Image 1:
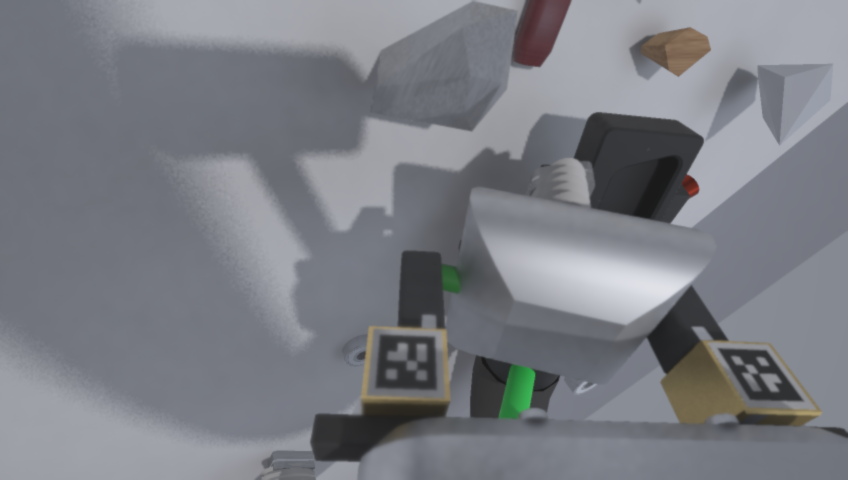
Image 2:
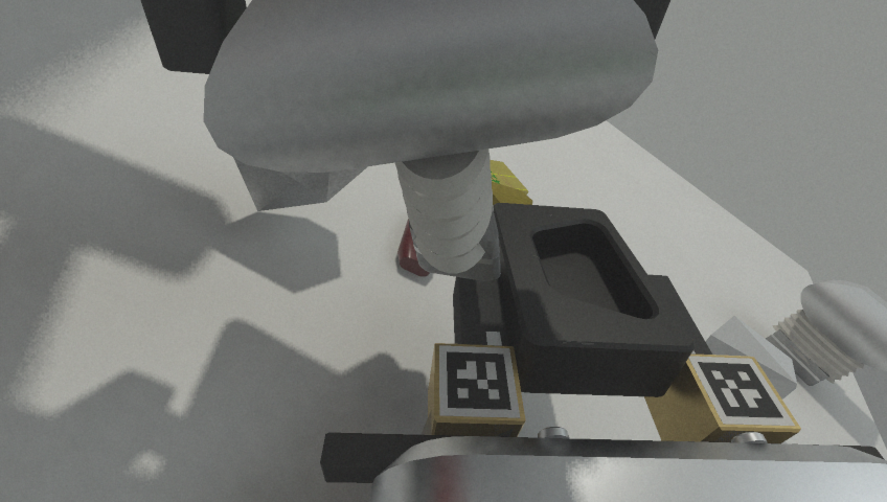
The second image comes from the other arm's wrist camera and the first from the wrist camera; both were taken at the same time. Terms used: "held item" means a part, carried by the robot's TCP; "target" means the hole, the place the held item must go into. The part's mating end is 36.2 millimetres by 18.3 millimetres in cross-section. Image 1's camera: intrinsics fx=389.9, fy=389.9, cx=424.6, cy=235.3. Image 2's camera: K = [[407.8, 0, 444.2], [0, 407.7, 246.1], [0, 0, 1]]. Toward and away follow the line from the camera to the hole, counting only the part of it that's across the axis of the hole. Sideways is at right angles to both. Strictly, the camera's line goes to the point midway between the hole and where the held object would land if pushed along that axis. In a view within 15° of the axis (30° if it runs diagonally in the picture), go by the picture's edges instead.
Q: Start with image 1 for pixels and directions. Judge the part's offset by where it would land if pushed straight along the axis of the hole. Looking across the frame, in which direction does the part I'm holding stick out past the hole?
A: To the left.

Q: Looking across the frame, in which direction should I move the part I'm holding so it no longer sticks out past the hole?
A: To the right.

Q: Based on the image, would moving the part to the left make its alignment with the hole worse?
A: Yes

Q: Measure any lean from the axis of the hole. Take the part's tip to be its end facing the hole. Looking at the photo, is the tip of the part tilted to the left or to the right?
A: To the right.

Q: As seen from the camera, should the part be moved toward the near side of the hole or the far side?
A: far

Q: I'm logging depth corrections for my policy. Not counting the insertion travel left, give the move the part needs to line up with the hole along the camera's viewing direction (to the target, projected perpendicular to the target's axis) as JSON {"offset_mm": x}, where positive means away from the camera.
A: {"offset_mm": 26}
